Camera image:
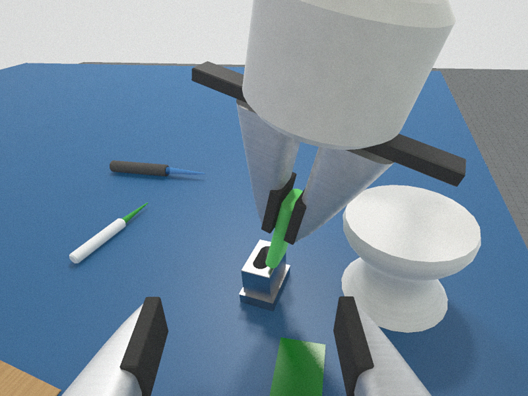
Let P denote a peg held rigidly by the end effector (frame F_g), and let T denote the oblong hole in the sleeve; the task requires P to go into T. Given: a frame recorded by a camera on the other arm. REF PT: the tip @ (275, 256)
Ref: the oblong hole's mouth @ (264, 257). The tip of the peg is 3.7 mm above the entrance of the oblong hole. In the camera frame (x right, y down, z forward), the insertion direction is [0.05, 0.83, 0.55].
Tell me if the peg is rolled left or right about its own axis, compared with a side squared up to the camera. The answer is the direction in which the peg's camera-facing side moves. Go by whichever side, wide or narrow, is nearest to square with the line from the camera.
left

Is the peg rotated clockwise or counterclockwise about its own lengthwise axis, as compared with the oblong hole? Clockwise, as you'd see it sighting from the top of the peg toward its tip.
clockwise

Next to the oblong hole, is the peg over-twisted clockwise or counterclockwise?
clockwise
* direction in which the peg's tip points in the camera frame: [-0.16, 0.72, 0.67]

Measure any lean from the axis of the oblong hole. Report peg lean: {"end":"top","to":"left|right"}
{"end":"top","to":"right"}

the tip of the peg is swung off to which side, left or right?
left

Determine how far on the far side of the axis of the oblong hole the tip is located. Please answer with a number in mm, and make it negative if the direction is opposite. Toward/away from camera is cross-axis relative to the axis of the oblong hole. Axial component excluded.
-4

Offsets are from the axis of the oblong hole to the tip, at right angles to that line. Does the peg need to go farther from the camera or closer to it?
Farther from the camera, by 4 mm.
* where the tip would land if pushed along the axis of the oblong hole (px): (276, 261)

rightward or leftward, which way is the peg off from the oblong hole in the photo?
rightward

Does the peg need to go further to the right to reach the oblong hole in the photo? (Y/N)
N

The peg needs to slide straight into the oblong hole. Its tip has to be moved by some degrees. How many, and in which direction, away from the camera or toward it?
10 degrees, toward the camera.

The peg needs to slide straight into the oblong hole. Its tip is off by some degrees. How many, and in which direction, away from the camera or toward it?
10 degrees, away from the camera.
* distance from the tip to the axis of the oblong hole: 8 mm
